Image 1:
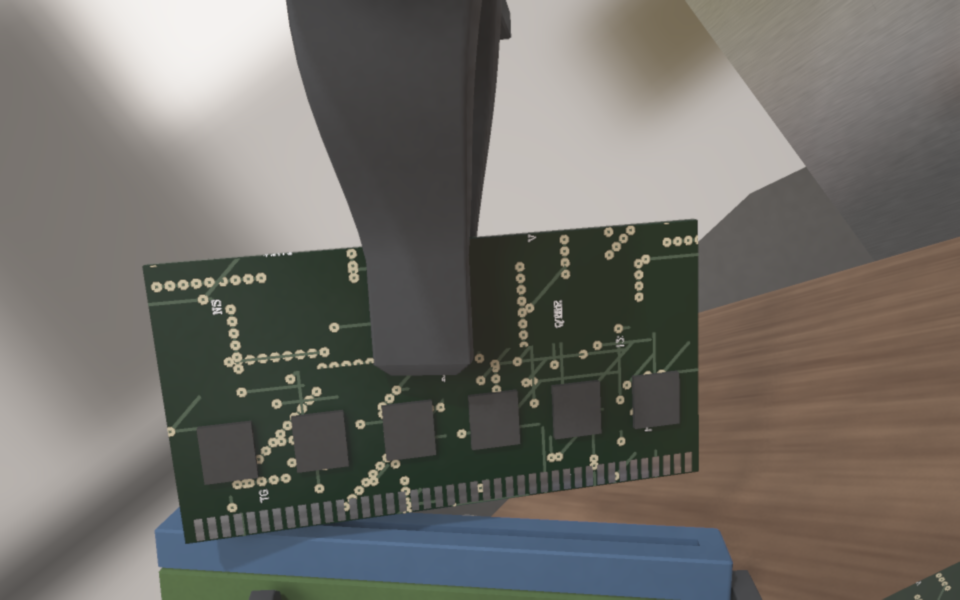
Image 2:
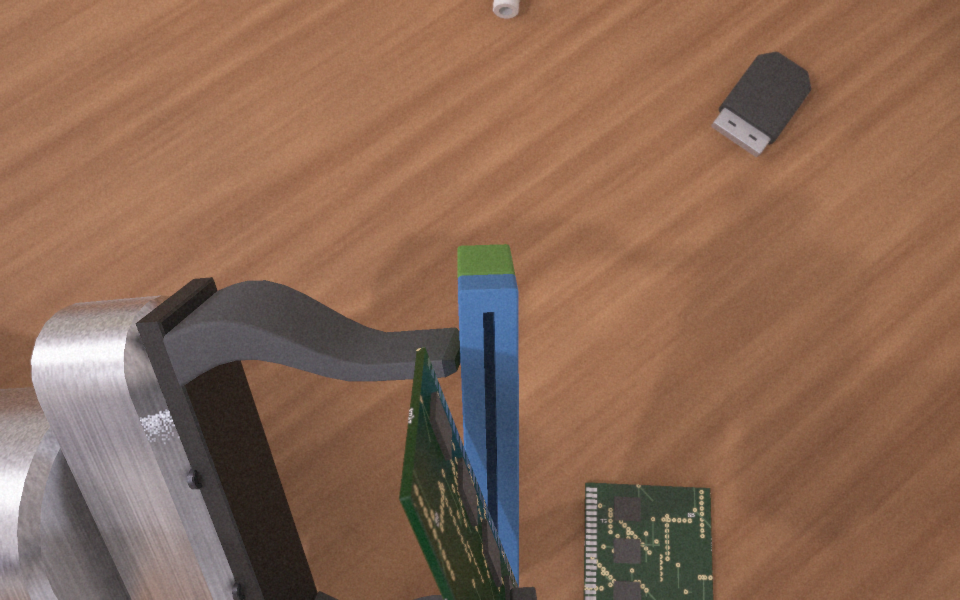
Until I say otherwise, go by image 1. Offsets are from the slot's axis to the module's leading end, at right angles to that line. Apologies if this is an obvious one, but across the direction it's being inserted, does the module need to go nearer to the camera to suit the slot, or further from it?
further

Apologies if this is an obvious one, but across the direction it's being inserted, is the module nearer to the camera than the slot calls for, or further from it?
nearer

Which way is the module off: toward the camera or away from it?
Toward the camera, 0.8 mm.

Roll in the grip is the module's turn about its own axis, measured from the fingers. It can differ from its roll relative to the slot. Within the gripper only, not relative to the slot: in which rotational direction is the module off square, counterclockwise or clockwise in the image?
Counterclockwise

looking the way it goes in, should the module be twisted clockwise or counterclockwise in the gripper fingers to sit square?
clockwise

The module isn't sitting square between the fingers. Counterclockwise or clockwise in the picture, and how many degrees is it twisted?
Counterclockwise, 16°

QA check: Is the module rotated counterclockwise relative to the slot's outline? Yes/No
Yes

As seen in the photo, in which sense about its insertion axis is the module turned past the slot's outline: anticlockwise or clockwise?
anticlockwise

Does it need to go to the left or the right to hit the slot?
left

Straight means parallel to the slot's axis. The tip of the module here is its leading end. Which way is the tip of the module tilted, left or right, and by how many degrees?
Right, 3 degrees

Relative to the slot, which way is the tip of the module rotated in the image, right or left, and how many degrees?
Right, 3 degrees
